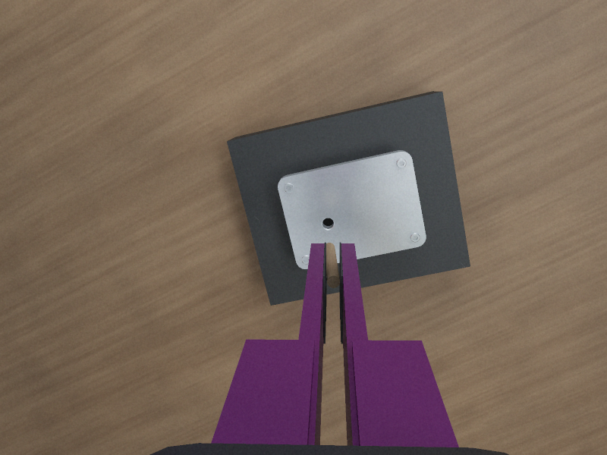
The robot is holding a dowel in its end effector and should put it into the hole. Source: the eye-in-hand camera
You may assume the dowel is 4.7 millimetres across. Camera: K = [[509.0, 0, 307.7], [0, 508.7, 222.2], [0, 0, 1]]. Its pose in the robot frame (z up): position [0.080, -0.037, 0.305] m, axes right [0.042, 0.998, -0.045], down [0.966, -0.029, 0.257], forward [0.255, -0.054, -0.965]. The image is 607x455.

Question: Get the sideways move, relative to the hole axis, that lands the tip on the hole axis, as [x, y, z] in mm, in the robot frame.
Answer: [0.0, -0.9, 0.0]

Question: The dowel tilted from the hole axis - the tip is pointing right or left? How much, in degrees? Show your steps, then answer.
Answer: Tip at x=329, y=247
30 mm back along its center line: x=332, y=272
If it were straight, that would be at x=329, y=272
The difference has a component of 3.5 px right
At about 2.71 px/mm, that's 3.5 / 2.71 = 1.3 mm
Its back end leans asin(1.3 / 30) = 2° that way, so its tip points left
So: left, 2°

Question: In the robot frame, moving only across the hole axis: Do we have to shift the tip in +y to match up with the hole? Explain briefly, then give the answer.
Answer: Move right ≈ -0.9 mm, along [0.04, 1.00, 0.00]
Move down in the image ≈ 0.0 mm, along [1.00, -0.04, 0.00]
y: -0.9 × 1.0 + 0.0 × -0.04 = -0.9 mm
So: no

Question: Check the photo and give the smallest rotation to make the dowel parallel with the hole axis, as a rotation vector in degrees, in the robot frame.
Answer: [2, 0, 0]

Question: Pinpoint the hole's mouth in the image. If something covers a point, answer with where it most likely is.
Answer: x=328, y=223

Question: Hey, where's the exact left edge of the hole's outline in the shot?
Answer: x=322, y=223

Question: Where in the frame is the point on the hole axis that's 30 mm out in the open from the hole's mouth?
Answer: x=327, y=241

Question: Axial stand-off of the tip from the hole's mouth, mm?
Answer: Can't tell exactly when looking along the axis: about 17 to 43 mm. A look from the side would help.

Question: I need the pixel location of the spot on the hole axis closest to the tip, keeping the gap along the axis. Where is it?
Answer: x=327, y=247

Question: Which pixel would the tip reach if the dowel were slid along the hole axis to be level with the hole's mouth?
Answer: x=329, y=223

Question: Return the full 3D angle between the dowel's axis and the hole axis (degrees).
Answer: 2°
